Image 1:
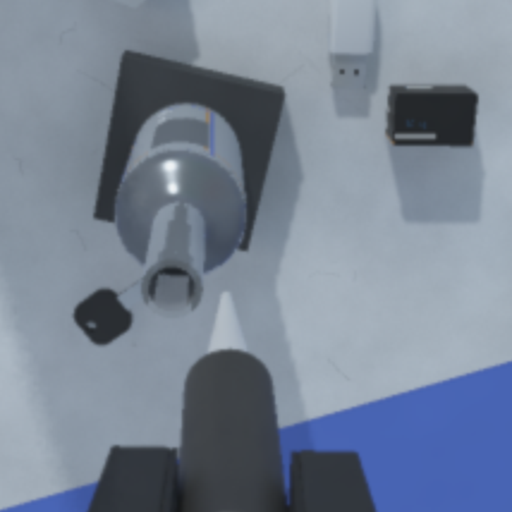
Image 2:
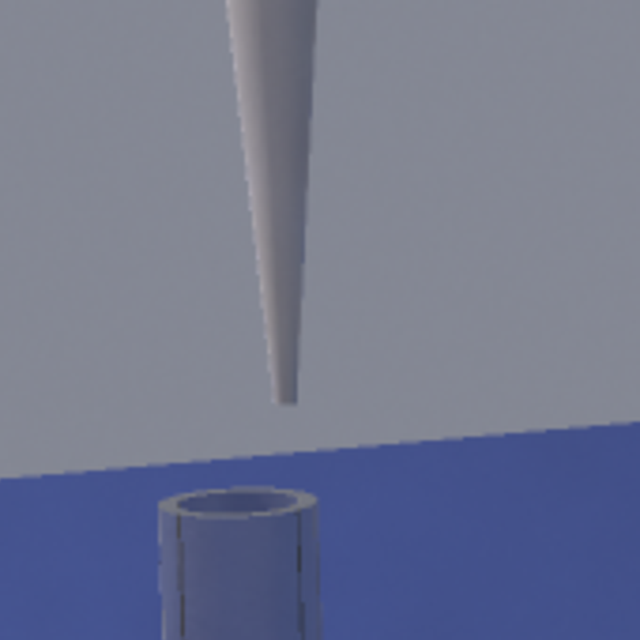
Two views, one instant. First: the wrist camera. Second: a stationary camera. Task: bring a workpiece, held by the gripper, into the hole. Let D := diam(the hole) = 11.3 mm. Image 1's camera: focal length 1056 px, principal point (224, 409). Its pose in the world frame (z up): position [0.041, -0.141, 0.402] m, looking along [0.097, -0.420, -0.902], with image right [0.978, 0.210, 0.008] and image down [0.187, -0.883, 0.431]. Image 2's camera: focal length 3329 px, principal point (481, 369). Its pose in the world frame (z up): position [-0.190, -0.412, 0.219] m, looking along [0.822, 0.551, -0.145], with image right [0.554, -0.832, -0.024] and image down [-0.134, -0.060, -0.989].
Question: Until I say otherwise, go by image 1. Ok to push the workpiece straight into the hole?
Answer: No. Shift the workpiece 1.28 cm left and 0.15 cm away from the camera. Then push it straight in.

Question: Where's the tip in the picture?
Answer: (226, 295)

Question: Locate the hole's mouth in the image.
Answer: (172, 289)

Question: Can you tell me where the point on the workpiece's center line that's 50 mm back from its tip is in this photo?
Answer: (228, 384)

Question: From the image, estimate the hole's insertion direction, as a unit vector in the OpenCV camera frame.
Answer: [-0.01, -0.43, 0.90]

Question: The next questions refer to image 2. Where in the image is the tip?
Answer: (285, 403)

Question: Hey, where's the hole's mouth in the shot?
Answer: (237, 502)

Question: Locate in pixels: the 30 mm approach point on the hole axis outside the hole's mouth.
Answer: (226, 178)

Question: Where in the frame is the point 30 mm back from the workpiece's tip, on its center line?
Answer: (275, 89)

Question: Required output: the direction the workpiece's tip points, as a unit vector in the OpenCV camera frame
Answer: [0.02, 0.99, 0.14]

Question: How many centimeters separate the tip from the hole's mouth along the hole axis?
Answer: 0.72 cm

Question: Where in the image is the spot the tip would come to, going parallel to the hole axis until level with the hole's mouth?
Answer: (287, 477)

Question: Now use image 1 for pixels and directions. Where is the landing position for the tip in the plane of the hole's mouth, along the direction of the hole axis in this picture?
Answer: (226, 285)
